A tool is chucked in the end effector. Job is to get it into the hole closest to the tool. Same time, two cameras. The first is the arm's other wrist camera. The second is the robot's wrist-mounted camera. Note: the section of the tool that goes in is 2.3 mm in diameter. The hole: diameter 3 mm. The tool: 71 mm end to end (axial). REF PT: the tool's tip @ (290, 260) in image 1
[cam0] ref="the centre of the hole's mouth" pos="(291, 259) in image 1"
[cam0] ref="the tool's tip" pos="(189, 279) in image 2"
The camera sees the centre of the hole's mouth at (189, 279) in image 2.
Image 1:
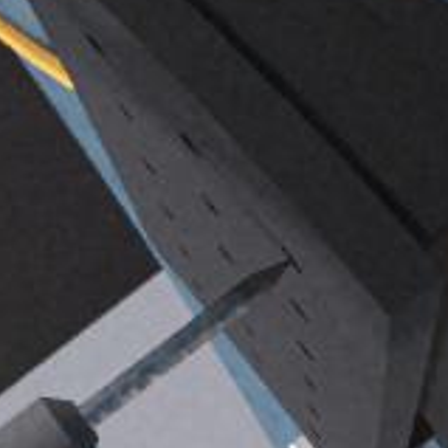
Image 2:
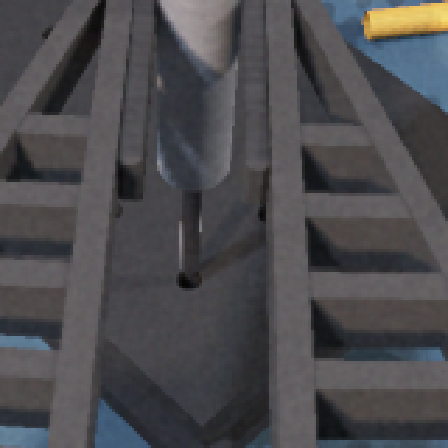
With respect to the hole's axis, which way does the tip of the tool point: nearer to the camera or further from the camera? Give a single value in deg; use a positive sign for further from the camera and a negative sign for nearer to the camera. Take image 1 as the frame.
0.0
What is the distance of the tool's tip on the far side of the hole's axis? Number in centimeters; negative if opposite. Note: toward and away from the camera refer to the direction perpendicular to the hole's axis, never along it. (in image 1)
0.00
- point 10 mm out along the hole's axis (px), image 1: (202, 328)
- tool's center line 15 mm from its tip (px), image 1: (156, 364)
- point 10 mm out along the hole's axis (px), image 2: (190, 236)
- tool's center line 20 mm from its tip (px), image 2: (192, 187)
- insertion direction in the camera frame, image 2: [-0.01, 0.71, 0.71]
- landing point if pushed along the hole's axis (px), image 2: (189, 280)
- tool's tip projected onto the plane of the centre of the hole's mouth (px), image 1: (291, 259)
